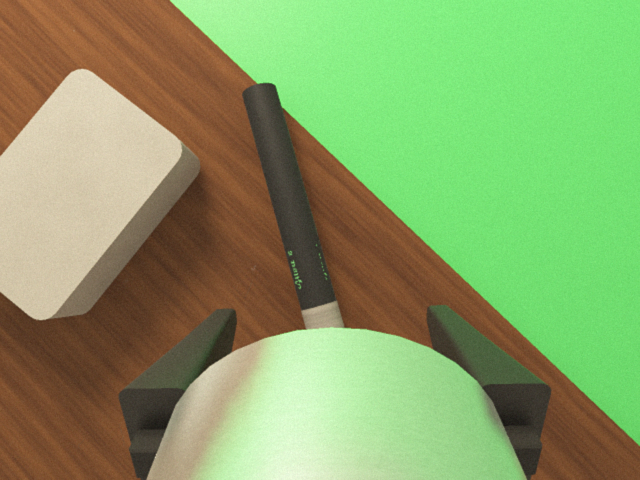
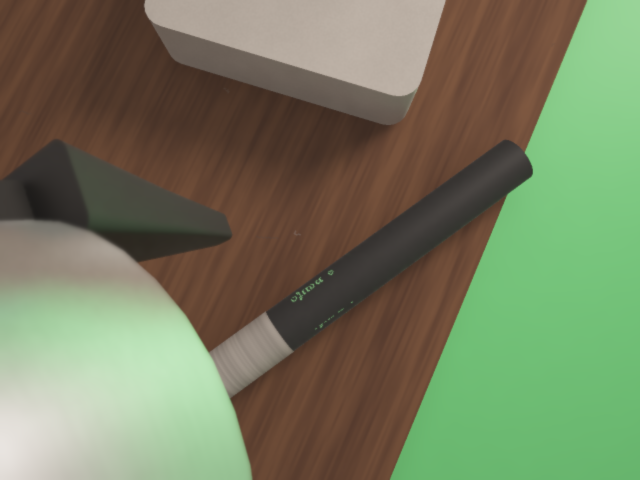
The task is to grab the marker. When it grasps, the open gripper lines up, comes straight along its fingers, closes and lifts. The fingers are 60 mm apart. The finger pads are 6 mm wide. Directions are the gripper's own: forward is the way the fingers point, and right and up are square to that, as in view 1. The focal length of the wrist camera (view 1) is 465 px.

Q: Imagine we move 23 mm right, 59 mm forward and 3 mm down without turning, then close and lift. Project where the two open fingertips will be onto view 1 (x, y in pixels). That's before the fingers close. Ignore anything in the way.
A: [314, 243] and [453, 240]

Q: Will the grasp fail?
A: Yes.

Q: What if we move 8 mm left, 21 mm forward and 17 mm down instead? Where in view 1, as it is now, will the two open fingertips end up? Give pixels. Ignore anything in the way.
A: [230, 323] and [391, 320]

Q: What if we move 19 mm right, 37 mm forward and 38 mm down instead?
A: [306, 340] and [449, 338]

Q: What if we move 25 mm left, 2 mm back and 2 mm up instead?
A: [156, 316] and [348, 313]

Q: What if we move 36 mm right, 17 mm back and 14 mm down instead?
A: [354, 386] and [560, 383]
